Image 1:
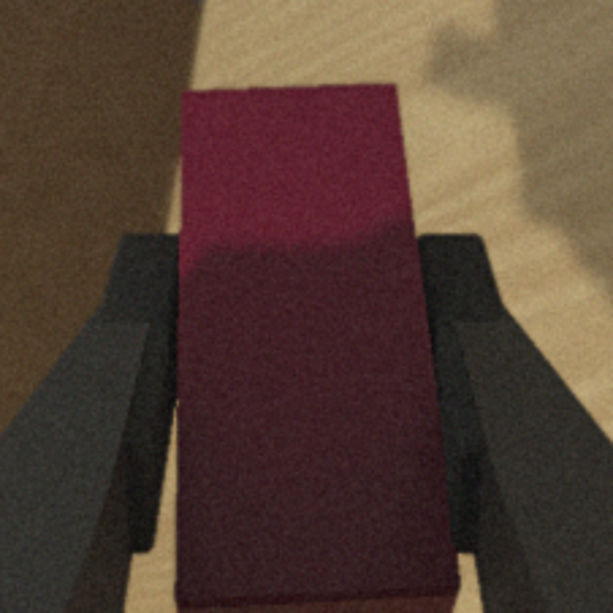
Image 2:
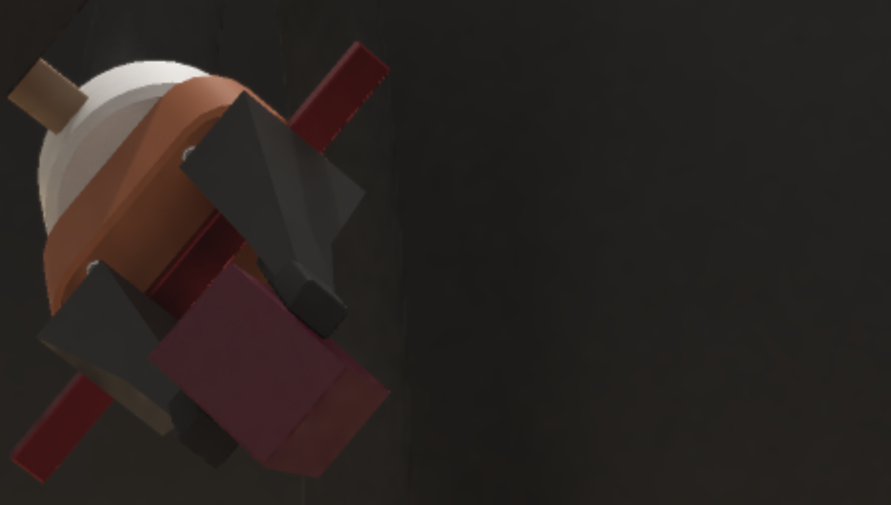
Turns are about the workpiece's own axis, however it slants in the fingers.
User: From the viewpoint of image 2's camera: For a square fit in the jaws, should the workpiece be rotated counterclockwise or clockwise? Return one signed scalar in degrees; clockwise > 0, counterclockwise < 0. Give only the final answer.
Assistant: 0
